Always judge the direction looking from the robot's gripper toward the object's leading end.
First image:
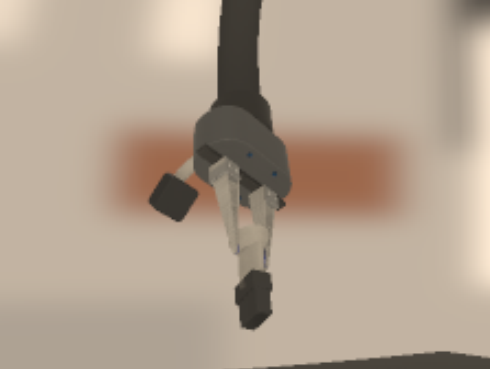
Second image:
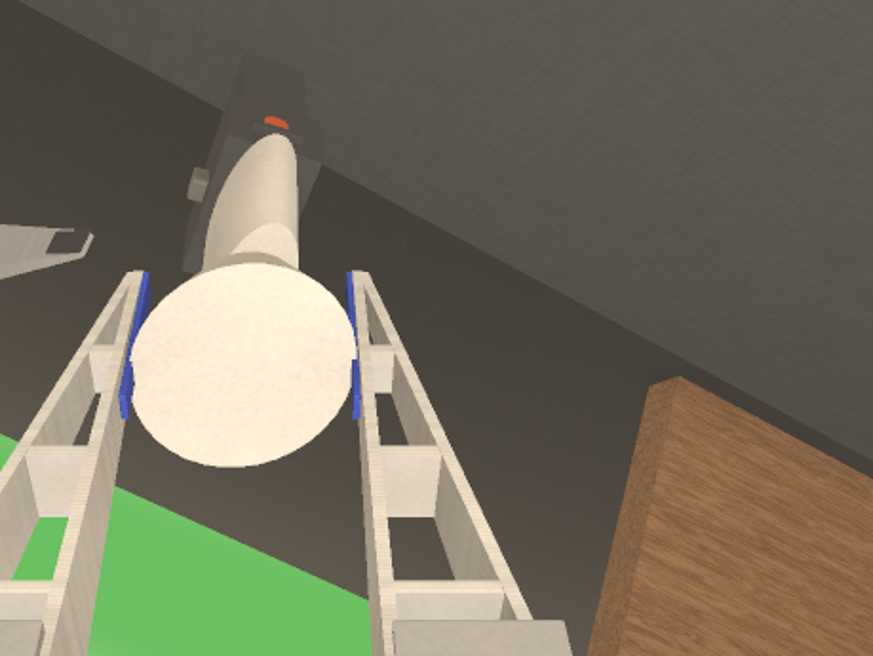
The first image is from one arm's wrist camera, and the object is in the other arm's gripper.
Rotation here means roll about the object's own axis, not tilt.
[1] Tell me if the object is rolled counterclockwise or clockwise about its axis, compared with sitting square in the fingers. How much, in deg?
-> 19° clockwise
